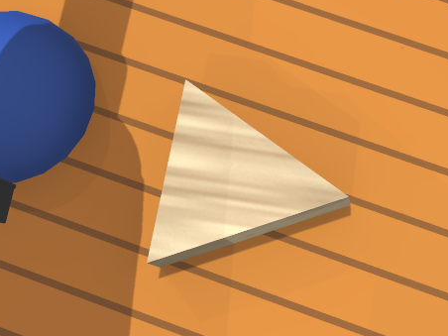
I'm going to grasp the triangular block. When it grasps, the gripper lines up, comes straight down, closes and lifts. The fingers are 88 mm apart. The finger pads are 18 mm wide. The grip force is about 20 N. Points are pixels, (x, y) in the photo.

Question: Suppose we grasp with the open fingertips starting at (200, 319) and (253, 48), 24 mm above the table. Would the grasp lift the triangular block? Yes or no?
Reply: No
